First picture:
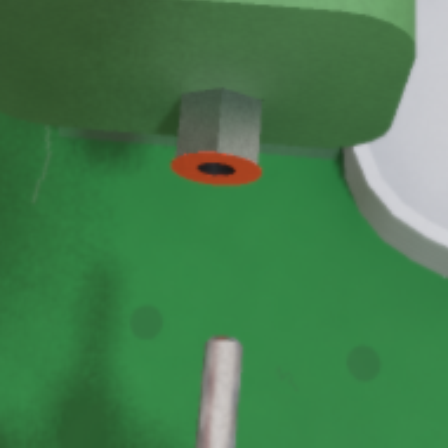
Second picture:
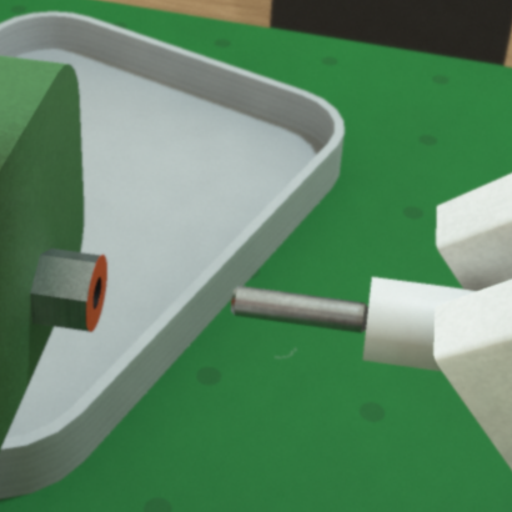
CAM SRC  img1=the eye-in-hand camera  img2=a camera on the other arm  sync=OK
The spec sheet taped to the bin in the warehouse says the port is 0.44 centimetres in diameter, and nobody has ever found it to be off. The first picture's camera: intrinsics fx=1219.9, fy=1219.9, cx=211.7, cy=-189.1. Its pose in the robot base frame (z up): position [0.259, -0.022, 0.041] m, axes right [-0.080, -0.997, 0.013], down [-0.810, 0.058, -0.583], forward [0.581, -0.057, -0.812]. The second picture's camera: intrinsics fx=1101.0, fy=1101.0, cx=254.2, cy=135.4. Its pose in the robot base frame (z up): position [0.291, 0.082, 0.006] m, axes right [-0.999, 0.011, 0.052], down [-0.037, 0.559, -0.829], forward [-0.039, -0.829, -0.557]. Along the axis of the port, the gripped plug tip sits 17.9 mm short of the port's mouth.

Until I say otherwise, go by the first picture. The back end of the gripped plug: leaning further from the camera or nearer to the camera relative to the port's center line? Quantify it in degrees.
1 degree nearer
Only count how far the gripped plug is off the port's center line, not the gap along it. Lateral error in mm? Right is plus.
2.3 mm
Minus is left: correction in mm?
-2.3 mm
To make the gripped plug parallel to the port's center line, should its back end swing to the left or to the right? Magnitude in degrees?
1 degree right
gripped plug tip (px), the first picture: x=224, y=339
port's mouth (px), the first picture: x=216, y=169
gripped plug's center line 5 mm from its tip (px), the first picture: x=219, y=391
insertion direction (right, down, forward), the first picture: [0.08, -0.81, 0.58]
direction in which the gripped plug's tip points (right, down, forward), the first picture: [0.10, -0.79, 0.60]
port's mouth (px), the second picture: x=97, y=293
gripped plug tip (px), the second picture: x=232, y=300
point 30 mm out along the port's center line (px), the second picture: x=320, y=325
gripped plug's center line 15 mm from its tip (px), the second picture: x=344, y=315
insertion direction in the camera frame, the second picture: [-0.99, -0.13, 0.10]
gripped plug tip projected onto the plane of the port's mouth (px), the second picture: x=101, y=281
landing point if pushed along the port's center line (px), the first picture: x=236, y=170
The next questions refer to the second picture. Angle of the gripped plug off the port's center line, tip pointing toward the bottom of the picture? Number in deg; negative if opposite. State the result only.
0
